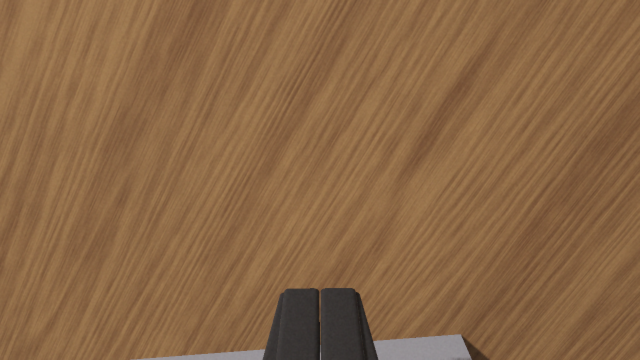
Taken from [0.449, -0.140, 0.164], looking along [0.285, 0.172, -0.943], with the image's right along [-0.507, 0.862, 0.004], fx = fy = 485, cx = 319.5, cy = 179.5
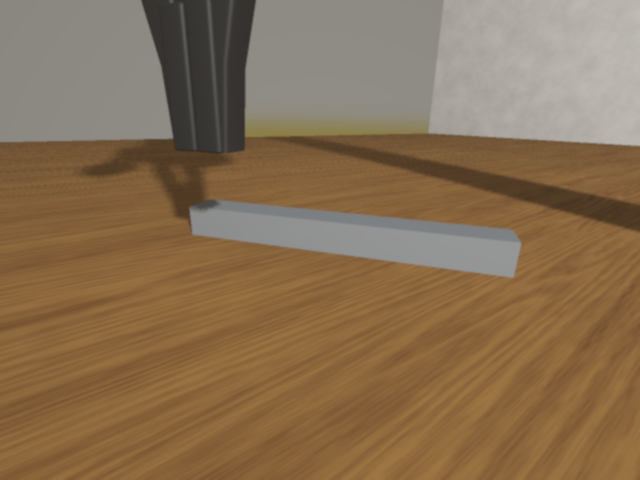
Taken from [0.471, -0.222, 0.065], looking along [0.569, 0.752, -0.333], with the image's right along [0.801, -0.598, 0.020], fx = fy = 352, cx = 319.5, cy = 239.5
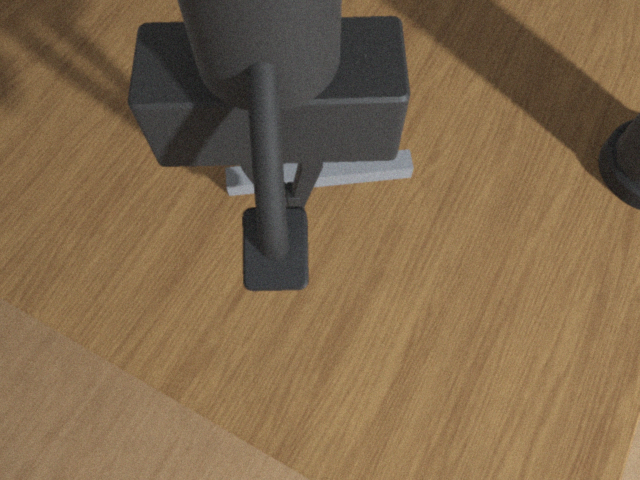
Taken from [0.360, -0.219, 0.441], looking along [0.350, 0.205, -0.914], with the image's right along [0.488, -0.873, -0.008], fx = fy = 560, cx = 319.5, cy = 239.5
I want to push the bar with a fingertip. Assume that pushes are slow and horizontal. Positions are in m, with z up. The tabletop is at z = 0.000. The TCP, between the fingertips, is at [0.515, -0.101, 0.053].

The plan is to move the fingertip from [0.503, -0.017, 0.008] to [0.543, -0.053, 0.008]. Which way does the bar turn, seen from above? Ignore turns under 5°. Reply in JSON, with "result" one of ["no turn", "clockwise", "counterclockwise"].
{"result": "no turn"}
